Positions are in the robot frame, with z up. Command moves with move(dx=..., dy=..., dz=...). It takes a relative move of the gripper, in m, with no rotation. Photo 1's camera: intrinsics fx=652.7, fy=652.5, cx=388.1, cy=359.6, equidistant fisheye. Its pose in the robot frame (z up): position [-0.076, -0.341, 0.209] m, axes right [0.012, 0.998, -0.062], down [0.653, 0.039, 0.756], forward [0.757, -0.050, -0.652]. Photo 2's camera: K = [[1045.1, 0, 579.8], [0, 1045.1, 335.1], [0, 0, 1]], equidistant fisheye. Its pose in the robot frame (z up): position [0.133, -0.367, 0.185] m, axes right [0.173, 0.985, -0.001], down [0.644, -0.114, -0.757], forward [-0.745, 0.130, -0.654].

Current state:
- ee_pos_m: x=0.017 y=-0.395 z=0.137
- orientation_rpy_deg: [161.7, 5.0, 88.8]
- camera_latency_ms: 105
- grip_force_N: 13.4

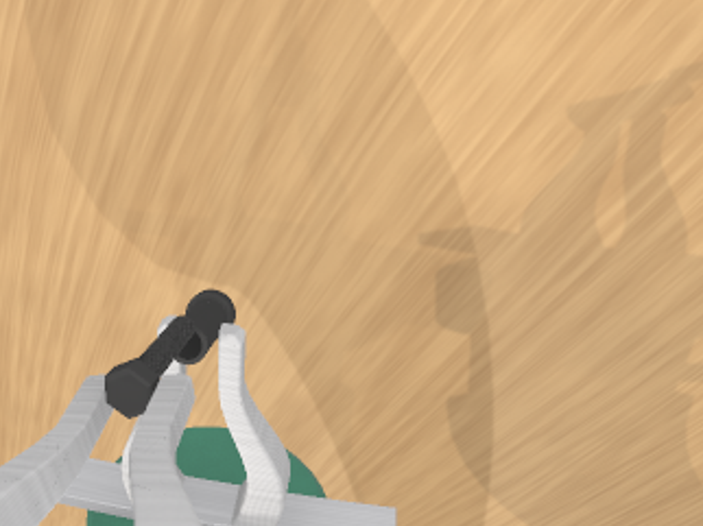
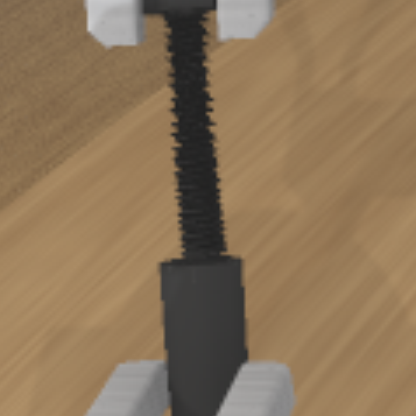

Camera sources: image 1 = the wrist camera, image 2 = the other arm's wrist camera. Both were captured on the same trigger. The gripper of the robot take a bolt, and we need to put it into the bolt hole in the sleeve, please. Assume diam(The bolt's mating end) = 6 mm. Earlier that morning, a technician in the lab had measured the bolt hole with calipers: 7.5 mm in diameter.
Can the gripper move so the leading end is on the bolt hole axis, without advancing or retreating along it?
move(dx=0.004, dy=0.000, dz=0.002)
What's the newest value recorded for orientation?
[161.7, 5.0, 88.8]
